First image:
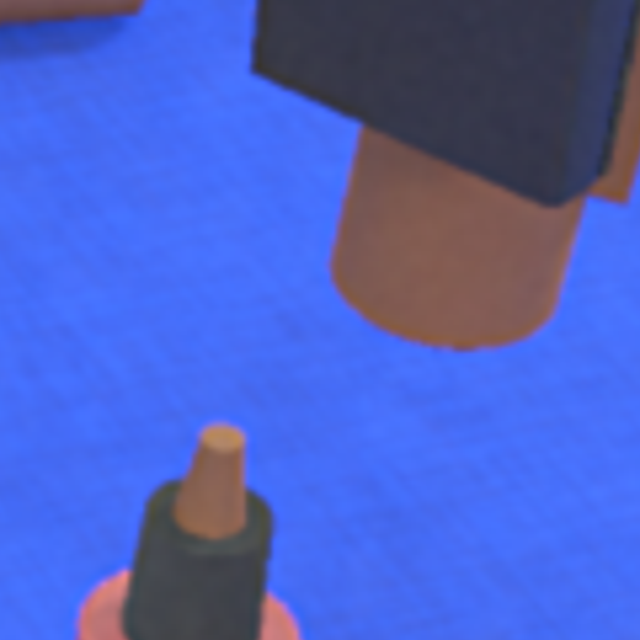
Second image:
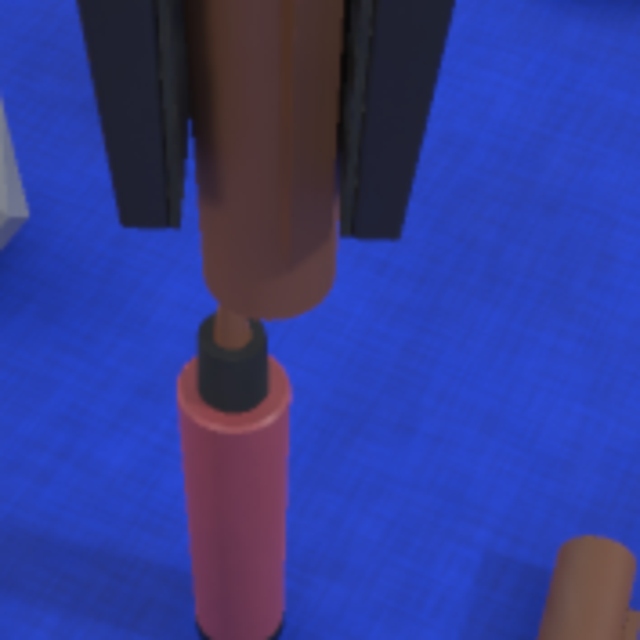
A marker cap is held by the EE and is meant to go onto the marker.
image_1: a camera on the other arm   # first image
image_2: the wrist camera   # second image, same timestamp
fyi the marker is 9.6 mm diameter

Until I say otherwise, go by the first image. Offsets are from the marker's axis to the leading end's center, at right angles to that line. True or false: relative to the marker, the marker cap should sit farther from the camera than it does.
True
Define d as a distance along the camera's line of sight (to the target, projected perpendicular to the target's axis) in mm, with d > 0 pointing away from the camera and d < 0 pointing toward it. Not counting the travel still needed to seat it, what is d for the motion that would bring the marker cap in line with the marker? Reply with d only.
1.3
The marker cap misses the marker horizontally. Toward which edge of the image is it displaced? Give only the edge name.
right
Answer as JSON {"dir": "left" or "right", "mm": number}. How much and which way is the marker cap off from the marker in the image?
{"dir": "right", "mm": 11.5}
